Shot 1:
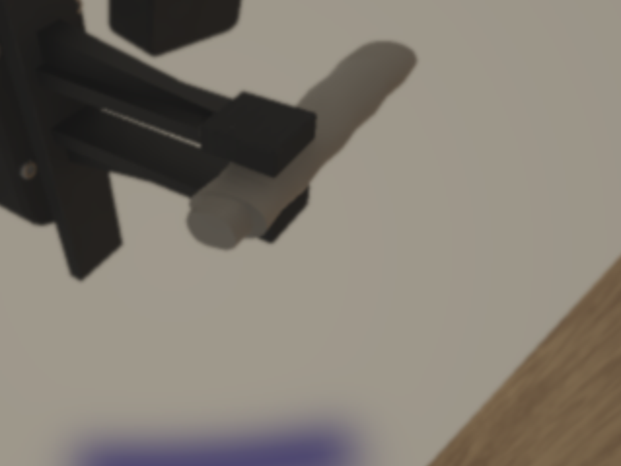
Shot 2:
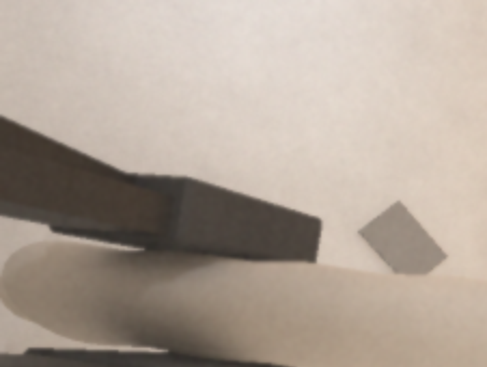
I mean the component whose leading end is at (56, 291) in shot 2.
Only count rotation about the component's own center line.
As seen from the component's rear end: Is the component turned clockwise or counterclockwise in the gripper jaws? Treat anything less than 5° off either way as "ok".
clockwise
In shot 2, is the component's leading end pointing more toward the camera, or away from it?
away
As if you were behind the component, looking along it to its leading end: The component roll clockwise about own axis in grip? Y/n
yes
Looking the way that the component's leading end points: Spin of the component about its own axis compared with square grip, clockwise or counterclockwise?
clockwise
